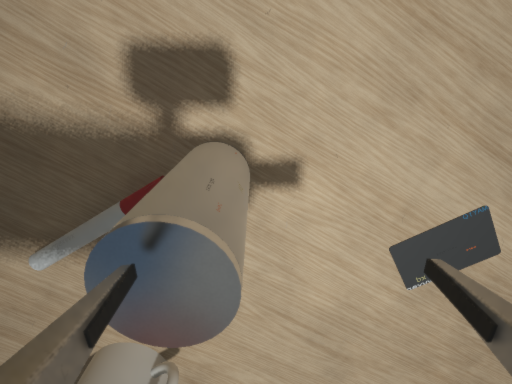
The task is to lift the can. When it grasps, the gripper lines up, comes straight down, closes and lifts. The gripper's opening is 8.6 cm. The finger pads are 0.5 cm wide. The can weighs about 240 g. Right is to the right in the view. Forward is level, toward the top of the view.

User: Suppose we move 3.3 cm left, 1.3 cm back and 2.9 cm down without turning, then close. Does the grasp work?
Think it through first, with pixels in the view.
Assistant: Open fingertips: (89, 252) and (296, 248)
Their height above the table: 11.1 cm
Way in: clear.
The fingers overlap it by 2.3 cm from their tips.
Width at the pads: 5.3 cm
Once gripped, the pads press on it head-on.
Weight: about 240 g
Center of mass: (200, 209), 0.3 cm horizontally from the middle of where it's gripped
The pads can hold that.
Answer: Yes
